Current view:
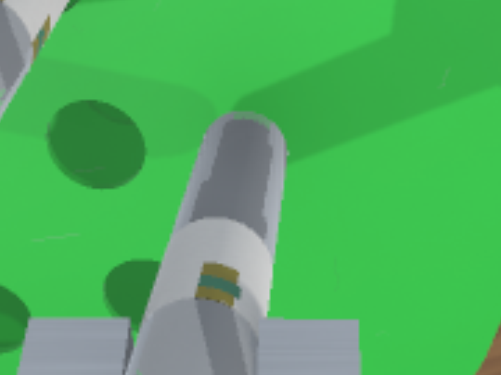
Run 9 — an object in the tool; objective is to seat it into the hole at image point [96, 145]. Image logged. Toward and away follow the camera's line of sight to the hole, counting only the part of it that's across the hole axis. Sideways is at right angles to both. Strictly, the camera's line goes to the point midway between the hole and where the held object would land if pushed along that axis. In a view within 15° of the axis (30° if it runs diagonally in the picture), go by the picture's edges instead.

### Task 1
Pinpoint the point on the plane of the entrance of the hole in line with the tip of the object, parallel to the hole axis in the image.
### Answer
(249, 131)
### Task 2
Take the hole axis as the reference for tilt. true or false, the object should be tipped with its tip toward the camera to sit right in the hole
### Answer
true
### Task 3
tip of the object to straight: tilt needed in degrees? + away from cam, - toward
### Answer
-11°
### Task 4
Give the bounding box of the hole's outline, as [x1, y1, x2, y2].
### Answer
[46, 100, 145, 189]
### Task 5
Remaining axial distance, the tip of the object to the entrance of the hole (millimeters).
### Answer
5.8 mm
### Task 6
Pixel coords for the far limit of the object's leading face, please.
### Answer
(232, 184)
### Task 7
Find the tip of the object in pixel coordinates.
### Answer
(244, 150)
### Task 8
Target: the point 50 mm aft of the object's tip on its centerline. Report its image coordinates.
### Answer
(212, 294)
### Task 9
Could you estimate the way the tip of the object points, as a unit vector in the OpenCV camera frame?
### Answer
[-0.01, -0.48, 0.88]
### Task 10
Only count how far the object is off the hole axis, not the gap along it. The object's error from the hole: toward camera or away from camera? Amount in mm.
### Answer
Toward camera, 11.0 mm.
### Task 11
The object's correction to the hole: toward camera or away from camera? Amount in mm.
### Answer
Away from camera, 11.0 mm.
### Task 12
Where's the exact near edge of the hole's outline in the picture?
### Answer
(108, 103)
